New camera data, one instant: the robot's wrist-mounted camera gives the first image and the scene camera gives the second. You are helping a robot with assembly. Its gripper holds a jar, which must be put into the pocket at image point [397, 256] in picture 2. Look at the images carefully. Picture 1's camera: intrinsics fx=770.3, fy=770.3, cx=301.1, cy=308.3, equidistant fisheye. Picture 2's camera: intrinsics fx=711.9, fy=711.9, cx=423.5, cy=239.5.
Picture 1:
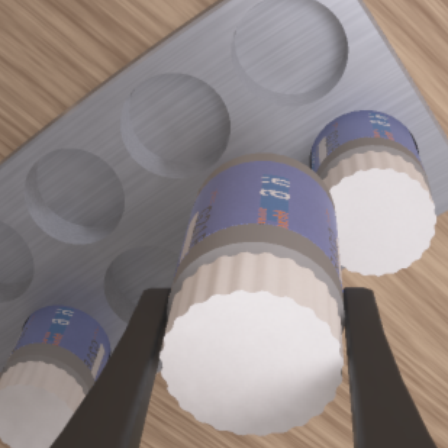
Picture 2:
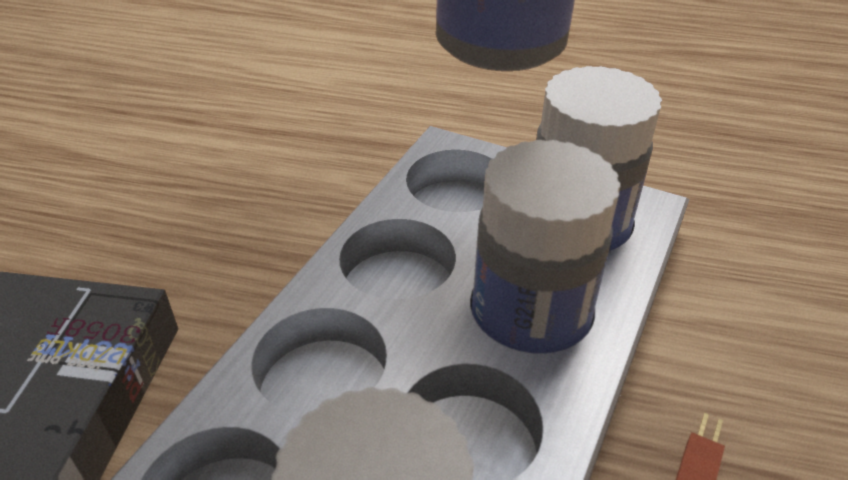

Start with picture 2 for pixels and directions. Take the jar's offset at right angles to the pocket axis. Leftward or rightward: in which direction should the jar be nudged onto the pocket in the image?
Leftward
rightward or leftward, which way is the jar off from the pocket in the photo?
rightward
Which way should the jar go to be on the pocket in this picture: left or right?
left
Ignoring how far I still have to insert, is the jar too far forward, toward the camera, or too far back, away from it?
It's too far back.
